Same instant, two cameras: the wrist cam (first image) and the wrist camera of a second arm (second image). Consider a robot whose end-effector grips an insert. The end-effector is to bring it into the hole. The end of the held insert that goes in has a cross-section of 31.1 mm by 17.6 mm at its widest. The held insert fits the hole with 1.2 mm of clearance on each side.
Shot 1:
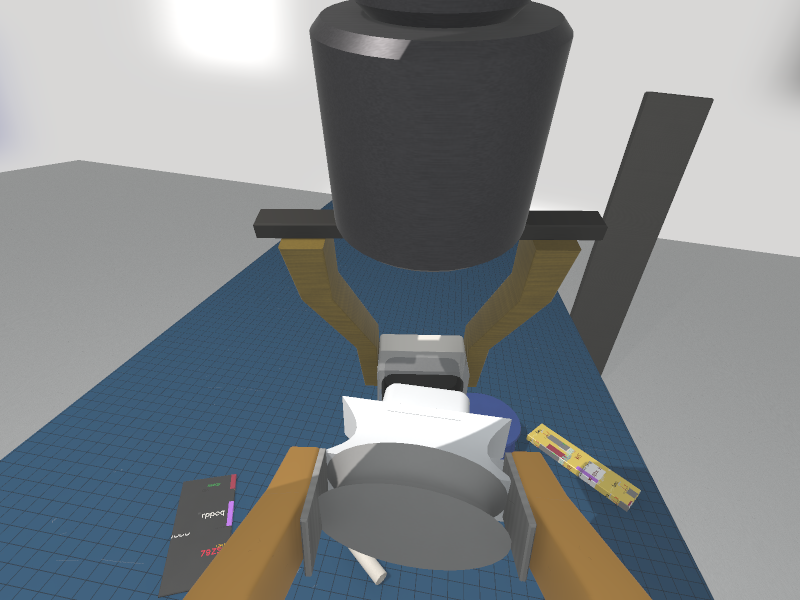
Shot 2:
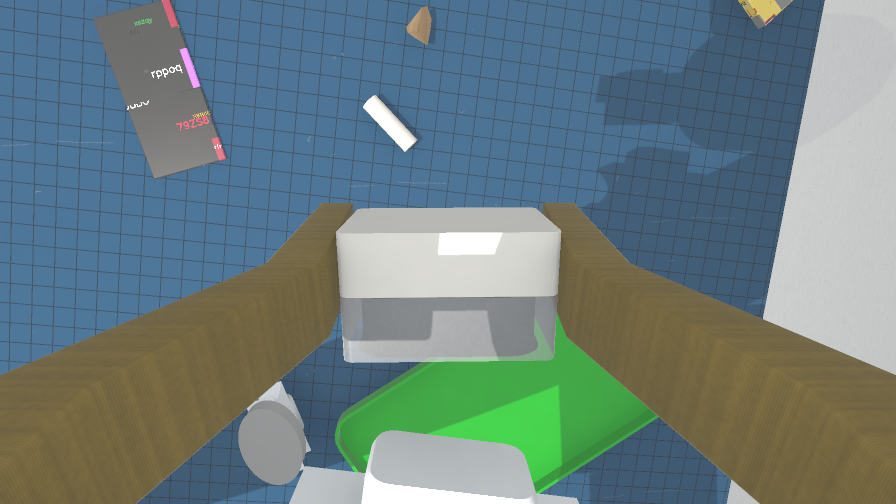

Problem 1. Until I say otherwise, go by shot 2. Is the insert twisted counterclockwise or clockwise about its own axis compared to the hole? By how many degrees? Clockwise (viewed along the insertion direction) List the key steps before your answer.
Across its tip, its midline runs from [373, 452] to [529, 471]
Matched to the hole, that would run from [373, 452] to [529, 471]
So it's rolled about 0°
Final answer: 0°
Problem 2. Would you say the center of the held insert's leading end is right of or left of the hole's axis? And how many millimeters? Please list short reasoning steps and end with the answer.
Tip at [452, 462], hole at [448, 332]
Gap along the axis ≈ 19.5 mm
Pushed straight in, it lands at [452, 367]
Its miss has a component of 3.7 px right
Scale that way ≈ 5.2 px/mm
Offset = 3.7 / 5.2 = 0.7 mm
Final answer: 0.7 mm right
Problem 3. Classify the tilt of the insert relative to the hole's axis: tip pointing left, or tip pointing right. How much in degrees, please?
9° right
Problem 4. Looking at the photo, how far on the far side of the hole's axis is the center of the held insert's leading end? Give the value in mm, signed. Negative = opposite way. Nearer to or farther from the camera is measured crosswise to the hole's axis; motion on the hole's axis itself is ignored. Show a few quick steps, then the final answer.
Shot 2: tip at [452, 462], hole at [448, 332]
Shot 1: tip at [426, 403], hole at [422, 392]
Let g be the gap along the axis, d the offset away from shot 2's camera, and s the offset to the right in shot 2
s ≈ 0.7 mm
In shot 2 it looks 24.0 mm out along the axis: 0.91 g - 0.41 d = 24.0
In shot 1 it looks 4.3 mm out along the axis: 0.74 g + 0.67 d + 0.04 s = 4.3
Solving: g = 19.5 mm, d = -15.2 mm
Final answer: -15.2
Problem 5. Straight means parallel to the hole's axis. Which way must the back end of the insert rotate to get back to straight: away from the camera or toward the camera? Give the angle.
Away from the camera, 4°
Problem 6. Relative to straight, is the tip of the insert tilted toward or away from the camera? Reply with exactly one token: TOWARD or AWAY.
AWAY
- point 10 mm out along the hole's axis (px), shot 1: [422, 410]
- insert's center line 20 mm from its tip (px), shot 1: [420, 446]
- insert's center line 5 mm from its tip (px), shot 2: [448, 485]
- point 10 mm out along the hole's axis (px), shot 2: [448, 376]
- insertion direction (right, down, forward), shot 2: [0.00, -0.97, -0.26]
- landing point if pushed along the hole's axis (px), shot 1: [424, 367]
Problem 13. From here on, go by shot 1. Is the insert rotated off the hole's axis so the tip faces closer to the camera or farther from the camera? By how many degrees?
5° farther
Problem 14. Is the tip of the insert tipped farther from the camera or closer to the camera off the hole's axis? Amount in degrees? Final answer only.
5° farther
